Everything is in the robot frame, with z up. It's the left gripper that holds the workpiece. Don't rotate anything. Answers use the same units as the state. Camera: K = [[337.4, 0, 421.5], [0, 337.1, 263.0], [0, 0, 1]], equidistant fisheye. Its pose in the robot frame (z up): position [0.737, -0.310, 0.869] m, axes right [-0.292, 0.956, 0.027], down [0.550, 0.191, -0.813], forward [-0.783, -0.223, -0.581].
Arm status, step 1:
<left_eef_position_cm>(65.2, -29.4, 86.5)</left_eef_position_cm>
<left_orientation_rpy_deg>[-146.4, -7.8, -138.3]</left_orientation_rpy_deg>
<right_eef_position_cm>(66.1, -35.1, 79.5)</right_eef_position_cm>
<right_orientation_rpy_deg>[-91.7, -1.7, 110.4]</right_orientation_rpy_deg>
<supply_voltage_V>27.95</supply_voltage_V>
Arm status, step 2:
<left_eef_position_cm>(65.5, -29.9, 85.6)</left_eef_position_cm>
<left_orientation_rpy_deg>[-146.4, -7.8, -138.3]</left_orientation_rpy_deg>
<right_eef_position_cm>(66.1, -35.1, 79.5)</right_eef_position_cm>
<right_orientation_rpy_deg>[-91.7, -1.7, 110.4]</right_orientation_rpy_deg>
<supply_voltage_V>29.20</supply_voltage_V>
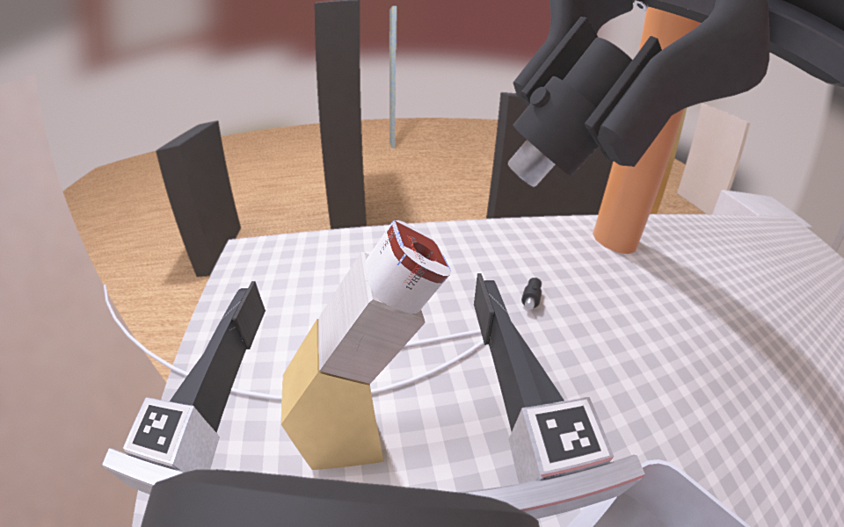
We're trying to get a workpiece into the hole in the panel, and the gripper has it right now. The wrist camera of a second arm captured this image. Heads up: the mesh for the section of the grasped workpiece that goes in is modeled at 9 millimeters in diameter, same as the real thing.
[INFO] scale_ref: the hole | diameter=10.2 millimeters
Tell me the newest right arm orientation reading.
[-91.7, -1.7, 110.4]
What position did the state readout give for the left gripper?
(65.5, -29.9, 85.6)
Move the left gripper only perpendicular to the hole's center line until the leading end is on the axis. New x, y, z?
(62.7, -30.7, 85.1)
